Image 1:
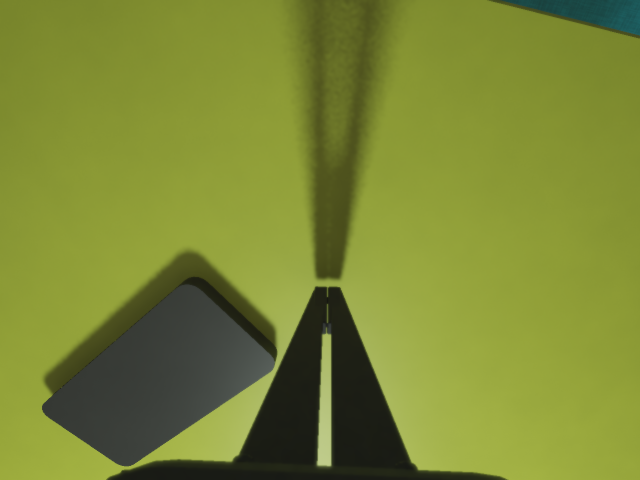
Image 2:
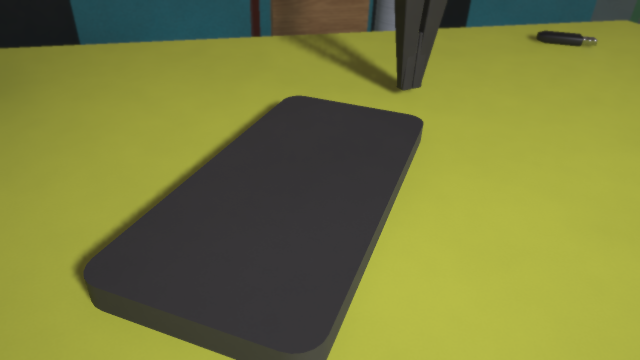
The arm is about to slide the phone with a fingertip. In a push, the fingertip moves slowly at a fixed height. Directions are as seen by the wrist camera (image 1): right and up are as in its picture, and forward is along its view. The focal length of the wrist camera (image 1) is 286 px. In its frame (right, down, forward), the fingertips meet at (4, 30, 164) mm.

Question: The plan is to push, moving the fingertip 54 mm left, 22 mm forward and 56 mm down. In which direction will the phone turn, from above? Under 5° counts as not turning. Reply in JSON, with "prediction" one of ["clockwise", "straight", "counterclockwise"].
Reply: {"prediction": "clockwise"}
